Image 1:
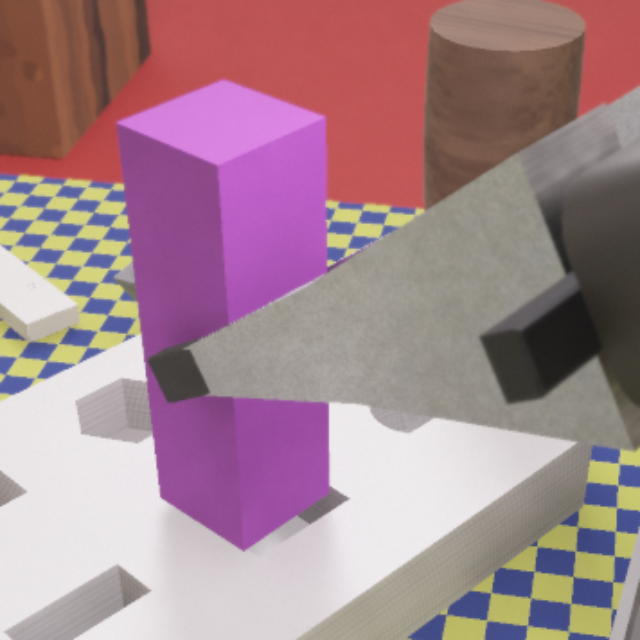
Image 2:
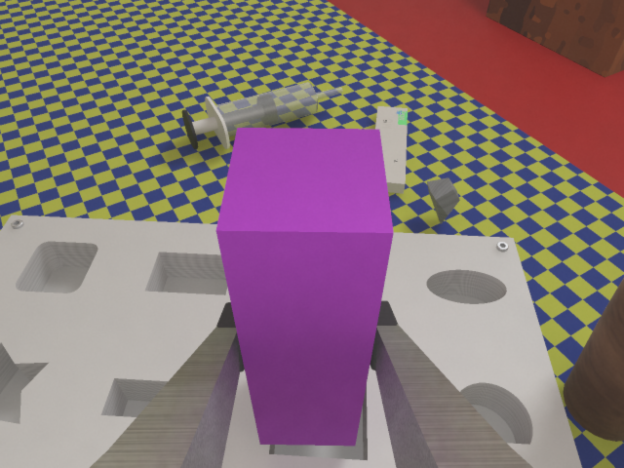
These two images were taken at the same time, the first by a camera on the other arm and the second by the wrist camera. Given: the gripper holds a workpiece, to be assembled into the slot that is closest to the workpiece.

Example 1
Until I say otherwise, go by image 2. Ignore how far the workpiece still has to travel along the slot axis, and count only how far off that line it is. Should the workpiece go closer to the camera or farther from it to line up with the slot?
Closer
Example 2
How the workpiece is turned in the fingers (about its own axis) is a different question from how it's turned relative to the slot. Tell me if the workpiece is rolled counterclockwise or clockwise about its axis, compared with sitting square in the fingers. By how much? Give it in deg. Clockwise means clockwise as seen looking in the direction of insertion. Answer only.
Clockwise, 1.8 deg
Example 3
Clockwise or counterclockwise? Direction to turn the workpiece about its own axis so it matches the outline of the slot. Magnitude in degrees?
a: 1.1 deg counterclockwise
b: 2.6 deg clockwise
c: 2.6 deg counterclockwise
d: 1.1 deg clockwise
b
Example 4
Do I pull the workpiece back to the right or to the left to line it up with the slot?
right
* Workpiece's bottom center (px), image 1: [245, 495]
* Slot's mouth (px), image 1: [263, 498]
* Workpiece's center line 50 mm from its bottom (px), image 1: [232, 293]
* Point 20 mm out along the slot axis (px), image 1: [259, 424]
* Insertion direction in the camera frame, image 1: [0.01, 0.78, 0.63]
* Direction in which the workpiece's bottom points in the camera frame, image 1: [0.01, 0.78, 0.63]
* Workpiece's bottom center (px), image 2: [308, 399]
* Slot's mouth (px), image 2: [320, 409]
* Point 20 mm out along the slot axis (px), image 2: [321, 376]
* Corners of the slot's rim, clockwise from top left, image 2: [279, 364], [366, 369], [367, 460], [268, 454]
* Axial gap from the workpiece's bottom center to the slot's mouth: 2 mm
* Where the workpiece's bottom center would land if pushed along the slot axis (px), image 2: [308, 402]
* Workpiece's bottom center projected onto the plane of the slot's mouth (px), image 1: [245, 502]
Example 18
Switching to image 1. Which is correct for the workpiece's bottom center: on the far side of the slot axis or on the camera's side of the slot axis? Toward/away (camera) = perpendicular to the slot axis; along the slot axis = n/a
Camera's side
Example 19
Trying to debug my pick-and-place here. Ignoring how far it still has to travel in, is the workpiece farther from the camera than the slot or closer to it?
Closer
